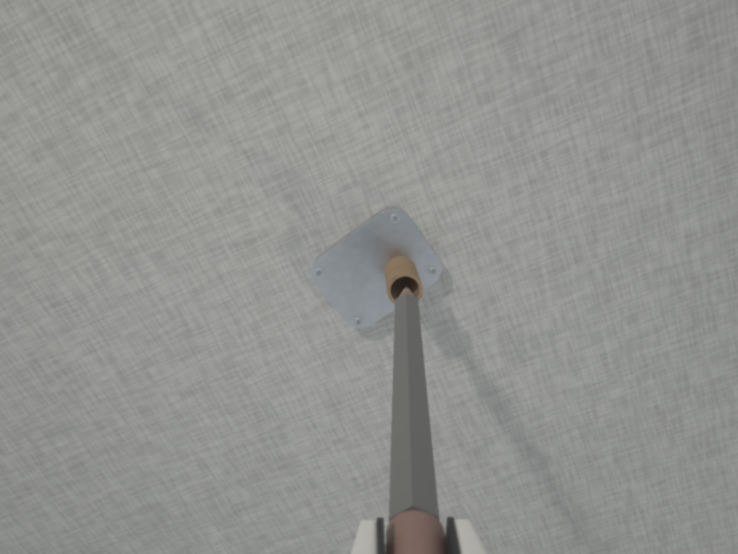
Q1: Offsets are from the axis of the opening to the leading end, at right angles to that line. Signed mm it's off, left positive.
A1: -0.9 mm
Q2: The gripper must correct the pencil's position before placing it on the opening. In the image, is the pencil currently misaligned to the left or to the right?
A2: To the right
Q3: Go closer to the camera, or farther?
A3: Farther.
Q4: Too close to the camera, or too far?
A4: Too close.
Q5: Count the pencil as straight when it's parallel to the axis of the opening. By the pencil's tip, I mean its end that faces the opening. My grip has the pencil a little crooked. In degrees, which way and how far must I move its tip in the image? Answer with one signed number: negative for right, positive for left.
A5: 4.1°
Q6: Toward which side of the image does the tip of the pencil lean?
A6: Right
